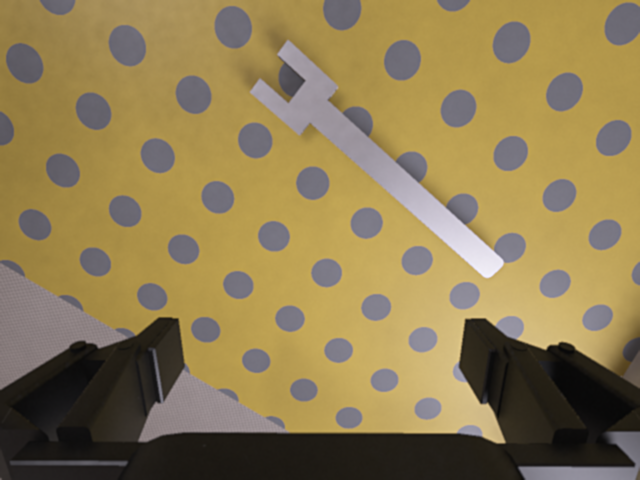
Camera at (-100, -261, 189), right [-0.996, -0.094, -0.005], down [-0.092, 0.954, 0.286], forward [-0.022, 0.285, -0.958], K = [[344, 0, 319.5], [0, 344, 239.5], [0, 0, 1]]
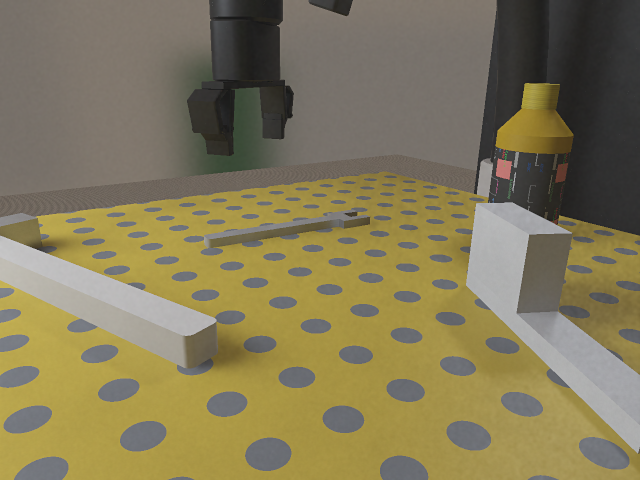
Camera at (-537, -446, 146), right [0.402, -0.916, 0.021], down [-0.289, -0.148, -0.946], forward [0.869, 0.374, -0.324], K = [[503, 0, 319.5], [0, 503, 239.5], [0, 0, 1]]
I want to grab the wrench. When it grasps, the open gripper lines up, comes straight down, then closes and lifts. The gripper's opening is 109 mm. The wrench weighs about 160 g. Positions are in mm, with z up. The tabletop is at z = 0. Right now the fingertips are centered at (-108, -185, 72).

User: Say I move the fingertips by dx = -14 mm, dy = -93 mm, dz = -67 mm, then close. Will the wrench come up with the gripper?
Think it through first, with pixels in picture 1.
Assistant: Open fingertips: (258, 107) and (475, 107)
Their height above the table: 5 mm
Way in: a finger hits the wrench at (252, 94).
Answer: No.

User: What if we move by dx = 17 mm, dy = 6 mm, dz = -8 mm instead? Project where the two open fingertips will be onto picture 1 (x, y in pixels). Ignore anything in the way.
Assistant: (149, 340) and (409, 341)

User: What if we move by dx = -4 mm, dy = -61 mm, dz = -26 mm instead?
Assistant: (212, 178) and (476, 178)

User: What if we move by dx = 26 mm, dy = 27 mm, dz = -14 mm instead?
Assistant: (136, 371) and (378, 372)

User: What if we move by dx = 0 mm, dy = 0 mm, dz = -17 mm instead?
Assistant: (197, 319) and (445, 320)

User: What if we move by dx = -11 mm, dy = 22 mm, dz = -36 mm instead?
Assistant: (232, 342) and (446, 342)

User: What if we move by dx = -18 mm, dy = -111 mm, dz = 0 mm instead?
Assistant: (234, 28) and (596, 27)

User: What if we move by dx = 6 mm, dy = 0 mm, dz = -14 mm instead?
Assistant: (180, 322) and (434, 323)
